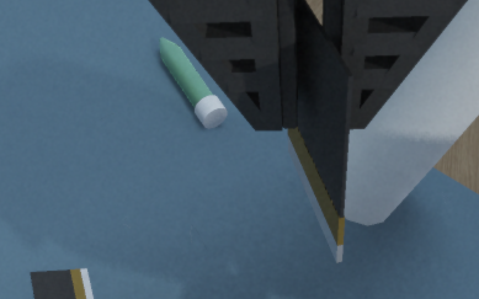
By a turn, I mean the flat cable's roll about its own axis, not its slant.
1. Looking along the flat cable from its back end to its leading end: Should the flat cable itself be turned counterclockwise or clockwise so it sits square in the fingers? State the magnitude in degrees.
17° clockwise
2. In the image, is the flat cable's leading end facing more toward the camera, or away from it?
Away
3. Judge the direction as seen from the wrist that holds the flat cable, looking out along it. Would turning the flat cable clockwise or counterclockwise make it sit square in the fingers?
Clockwise
